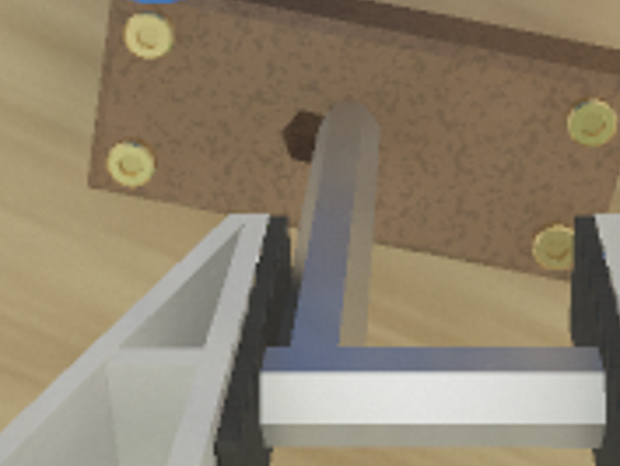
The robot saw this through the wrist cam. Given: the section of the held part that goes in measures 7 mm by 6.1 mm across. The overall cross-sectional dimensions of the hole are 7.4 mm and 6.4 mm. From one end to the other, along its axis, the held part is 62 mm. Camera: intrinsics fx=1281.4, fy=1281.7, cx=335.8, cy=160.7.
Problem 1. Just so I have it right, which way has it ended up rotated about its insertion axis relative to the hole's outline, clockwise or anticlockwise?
Anticlockwise
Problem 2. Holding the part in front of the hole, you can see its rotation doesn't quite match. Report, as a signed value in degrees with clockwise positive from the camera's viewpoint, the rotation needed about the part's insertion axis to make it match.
+12.5 degrees
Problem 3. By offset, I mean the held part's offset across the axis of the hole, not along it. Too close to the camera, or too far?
Too close.
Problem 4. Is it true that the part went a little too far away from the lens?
No
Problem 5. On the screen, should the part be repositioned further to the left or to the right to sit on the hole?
It should be repositioned further to the left.
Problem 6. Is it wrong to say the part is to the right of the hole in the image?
No
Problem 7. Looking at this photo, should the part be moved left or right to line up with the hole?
It should be moved left.
